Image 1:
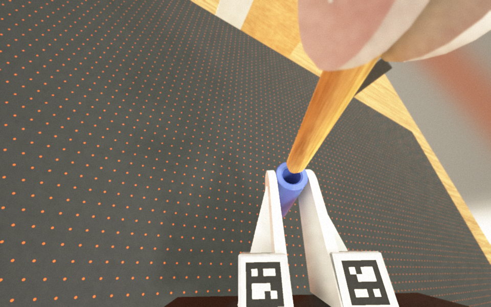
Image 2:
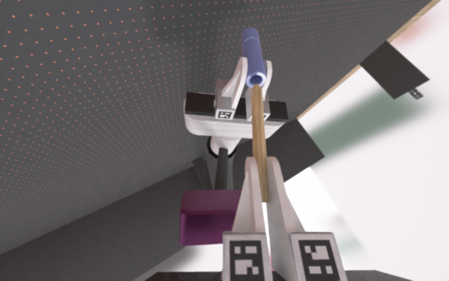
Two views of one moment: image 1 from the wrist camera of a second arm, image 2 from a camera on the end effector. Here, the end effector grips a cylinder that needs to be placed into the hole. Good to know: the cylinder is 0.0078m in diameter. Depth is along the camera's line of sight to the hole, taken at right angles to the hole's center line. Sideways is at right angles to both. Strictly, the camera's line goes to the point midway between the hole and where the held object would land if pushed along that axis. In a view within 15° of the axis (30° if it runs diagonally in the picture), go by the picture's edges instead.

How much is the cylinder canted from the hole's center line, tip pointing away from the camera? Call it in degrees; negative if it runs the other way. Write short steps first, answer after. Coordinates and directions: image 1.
If it were straight, the cylinder would be seen about 32° from end-on
It's seen about 26° from end-on
Its rear end leans 32 - 26 = 6° towards the camera, so its tip points away from the camera
=> 6
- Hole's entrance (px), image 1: (291, 174)
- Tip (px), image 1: (293, 168)
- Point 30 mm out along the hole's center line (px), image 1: (310, 133)
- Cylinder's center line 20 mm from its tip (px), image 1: (305, 146)
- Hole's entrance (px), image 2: (255, 80)
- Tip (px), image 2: (256, 86)
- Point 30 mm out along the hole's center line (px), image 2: (260, 114)
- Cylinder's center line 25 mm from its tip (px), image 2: (257, 117)
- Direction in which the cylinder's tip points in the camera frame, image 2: [0.03, -0.93, 0.35]
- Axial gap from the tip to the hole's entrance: 5.9 mm
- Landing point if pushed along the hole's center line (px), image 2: (255, 80)
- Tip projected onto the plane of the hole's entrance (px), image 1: (290, 174)
